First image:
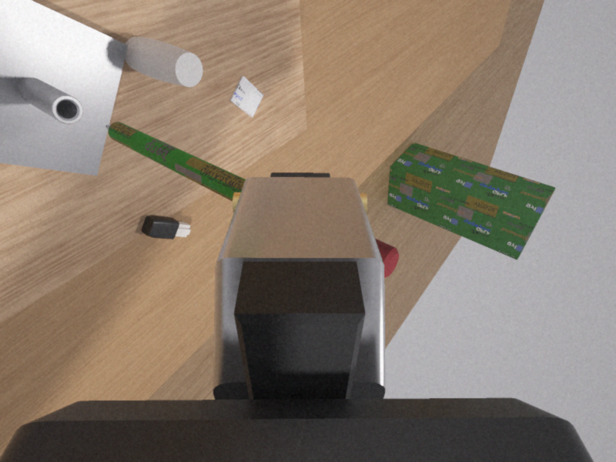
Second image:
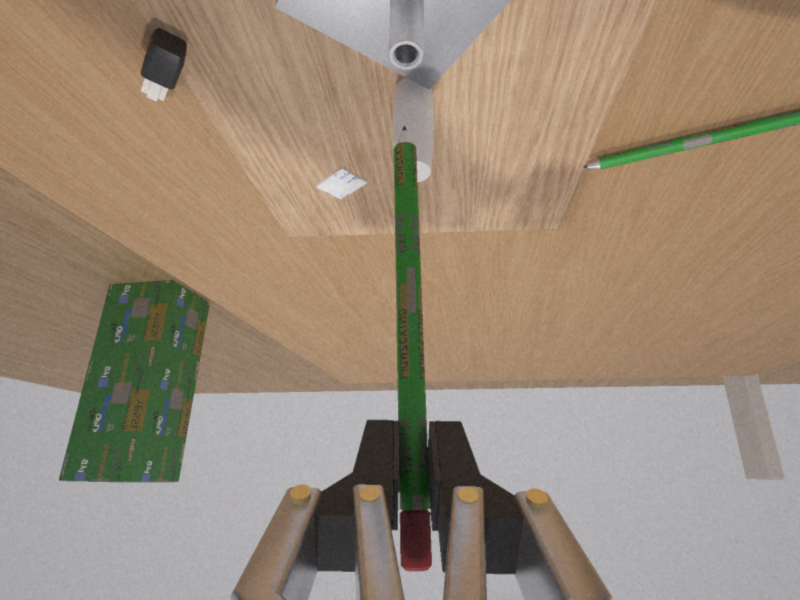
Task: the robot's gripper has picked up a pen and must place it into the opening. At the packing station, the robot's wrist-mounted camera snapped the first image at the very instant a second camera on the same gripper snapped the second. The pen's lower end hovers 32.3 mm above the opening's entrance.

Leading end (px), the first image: [106, 126]
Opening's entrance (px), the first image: [68, 110]
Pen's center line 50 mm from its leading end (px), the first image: [169, 156]
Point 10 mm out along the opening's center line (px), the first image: [77, 115]
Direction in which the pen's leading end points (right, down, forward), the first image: [-0.77, -0.38, 0.51]
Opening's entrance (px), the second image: [406, 55]
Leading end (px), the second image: [404, 127]
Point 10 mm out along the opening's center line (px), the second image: [405, 75]
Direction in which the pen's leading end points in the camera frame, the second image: [-0.02, -0.93, 0.36]
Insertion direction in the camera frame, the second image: [0.02, -0.93, 0.36]
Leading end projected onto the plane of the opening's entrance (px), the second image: [405, 62]
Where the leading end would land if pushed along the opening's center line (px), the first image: [74, 108]

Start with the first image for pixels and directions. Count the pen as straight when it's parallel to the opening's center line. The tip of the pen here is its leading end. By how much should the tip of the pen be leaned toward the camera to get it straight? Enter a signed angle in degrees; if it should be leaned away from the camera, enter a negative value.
2°

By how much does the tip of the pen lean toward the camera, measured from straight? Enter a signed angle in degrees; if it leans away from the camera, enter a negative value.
-2°

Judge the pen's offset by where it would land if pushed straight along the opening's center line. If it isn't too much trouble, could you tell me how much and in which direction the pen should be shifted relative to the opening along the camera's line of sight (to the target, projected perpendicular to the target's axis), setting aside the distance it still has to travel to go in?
2 mm toward the camera

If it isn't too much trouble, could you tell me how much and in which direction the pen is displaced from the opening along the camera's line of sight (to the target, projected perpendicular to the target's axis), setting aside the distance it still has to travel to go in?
2 mm away from the camera
